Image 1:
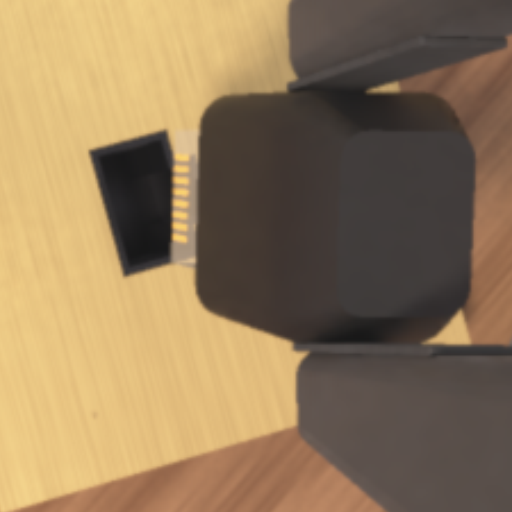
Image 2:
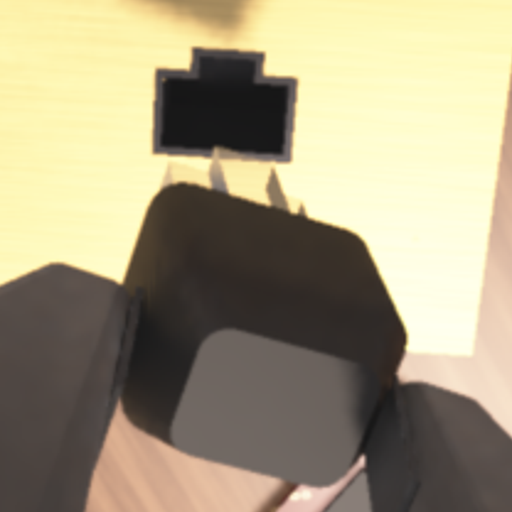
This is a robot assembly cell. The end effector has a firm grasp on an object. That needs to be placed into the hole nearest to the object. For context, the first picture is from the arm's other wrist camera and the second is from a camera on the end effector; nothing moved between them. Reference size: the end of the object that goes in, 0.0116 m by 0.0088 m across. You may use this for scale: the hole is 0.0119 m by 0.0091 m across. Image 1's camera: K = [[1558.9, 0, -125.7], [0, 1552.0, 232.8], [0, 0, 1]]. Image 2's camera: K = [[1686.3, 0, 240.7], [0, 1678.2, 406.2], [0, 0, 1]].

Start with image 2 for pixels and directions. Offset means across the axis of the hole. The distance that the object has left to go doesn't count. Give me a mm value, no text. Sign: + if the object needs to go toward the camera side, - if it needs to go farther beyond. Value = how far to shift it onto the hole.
1.4
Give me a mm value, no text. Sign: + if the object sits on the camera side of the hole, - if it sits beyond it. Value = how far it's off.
-1.4
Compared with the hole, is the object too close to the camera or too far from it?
Too far
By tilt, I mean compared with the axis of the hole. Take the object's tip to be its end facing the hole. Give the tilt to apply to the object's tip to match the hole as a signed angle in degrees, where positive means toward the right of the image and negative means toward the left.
+7°
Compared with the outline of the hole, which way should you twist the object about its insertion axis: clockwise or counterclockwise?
Twist it counterclockwise.
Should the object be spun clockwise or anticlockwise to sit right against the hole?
anticlockwise
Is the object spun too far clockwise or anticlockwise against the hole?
clockwise
